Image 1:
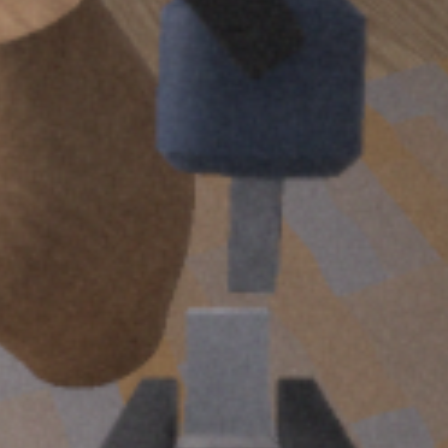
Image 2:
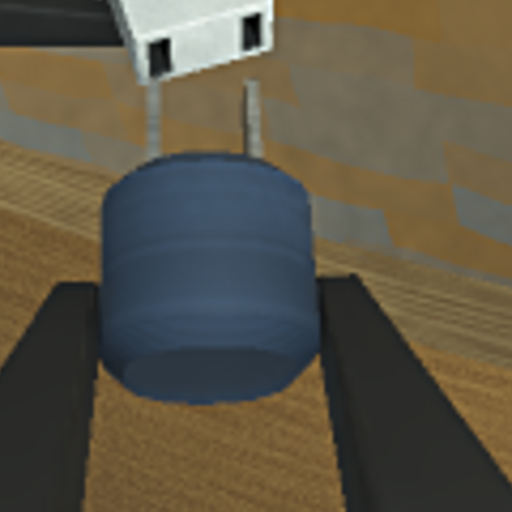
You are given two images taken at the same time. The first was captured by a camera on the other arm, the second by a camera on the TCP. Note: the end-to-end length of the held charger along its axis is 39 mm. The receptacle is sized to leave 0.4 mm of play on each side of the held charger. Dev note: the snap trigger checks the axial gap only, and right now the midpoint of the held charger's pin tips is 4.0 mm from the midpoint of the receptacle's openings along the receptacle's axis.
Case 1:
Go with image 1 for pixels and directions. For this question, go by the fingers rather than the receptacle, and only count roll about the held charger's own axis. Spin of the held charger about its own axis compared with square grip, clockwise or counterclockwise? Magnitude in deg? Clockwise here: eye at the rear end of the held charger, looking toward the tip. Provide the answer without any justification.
5 degrees clockwise
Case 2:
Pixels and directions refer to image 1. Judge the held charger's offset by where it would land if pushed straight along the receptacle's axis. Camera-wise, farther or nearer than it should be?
Nearer
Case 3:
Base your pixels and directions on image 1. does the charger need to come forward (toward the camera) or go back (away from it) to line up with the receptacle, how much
back, 2.0 mm
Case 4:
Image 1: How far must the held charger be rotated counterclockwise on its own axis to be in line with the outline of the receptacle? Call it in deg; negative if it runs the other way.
5
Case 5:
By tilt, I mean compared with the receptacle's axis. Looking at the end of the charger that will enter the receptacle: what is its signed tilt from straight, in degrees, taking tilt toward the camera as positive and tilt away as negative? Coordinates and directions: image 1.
-17°
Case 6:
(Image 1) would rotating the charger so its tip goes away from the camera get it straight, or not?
no
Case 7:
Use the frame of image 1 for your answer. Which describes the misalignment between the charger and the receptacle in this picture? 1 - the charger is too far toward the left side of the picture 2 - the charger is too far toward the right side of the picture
2
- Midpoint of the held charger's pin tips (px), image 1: (254,283)
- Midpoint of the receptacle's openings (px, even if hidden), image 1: (227,313)
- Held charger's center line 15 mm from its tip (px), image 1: (258,174)
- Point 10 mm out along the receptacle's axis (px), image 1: (227,242)
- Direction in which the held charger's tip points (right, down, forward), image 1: [-0.03, 1.00, 0.05]
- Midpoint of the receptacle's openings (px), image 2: (206,45)
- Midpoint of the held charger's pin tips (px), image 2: (201,89)
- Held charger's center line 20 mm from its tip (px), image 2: (204,227)
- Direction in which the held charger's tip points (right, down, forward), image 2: [-0.03, -0.80, 0.60]
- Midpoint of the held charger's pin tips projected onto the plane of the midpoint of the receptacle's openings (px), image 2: (191,65)
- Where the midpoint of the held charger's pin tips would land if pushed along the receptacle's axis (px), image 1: (254,312)
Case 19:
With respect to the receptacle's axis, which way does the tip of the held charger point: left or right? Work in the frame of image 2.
Right
